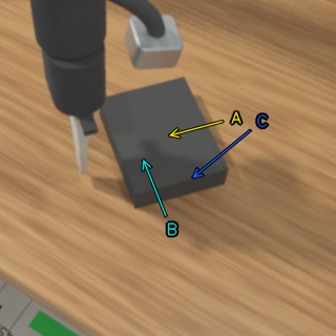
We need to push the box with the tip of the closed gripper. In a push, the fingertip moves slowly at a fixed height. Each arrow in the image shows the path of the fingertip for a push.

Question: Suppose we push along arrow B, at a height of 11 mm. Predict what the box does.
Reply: It slides, and turns clockwise by about 15° (seen from above).
